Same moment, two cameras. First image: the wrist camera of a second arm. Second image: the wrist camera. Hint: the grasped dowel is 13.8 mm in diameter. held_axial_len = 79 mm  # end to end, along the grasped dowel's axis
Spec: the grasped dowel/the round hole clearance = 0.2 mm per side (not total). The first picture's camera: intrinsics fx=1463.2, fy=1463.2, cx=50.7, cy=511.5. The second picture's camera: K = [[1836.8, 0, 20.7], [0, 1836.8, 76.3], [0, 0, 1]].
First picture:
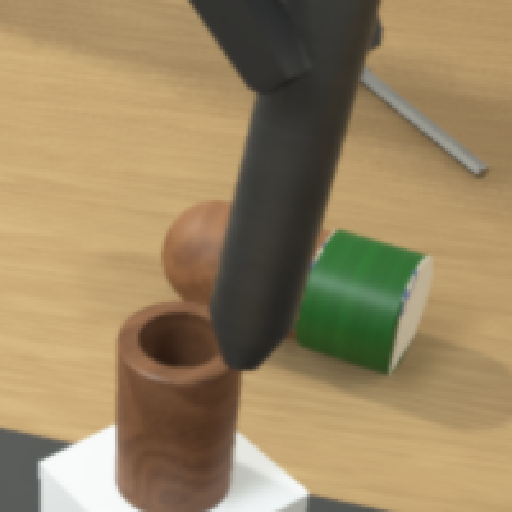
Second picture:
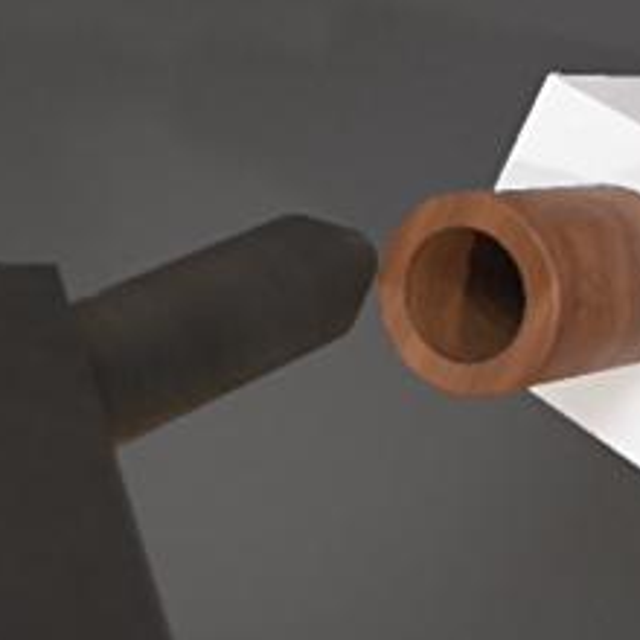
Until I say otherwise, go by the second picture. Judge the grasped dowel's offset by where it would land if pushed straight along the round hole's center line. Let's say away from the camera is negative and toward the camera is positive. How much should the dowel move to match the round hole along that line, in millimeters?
+11.0 mm

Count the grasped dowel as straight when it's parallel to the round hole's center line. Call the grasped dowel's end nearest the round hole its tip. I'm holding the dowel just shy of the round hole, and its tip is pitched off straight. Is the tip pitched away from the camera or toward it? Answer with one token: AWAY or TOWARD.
TOWARD

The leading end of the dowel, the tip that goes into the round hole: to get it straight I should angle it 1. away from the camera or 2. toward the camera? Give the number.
1

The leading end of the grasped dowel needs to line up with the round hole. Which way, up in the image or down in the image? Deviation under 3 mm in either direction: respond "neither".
Down

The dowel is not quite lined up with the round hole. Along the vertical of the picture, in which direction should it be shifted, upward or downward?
Downward

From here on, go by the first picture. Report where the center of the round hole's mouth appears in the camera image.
(181, 339)

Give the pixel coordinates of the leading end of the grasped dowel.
(241, 361)

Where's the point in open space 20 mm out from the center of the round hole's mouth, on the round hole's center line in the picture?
(187, 238)

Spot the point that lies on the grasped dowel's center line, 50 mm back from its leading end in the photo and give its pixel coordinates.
(316, 51)

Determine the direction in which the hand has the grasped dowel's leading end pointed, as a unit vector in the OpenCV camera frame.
[-0.13, 0.79, 0.59]

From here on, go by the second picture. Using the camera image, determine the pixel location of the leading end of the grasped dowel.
(354, 257)

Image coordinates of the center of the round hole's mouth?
(463, 294)

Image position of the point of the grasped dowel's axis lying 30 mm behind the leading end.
(166, 341)

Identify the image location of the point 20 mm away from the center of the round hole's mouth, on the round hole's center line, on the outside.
(353, 310)

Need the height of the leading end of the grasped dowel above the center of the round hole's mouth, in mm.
2.3 mm

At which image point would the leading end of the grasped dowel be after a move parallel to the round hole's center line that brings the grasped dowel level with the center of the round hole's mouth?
(366, 256)

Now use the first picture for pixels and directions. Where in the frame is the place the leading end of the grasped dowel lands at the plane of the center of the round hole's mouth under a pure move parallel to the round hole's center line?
(239, 372)
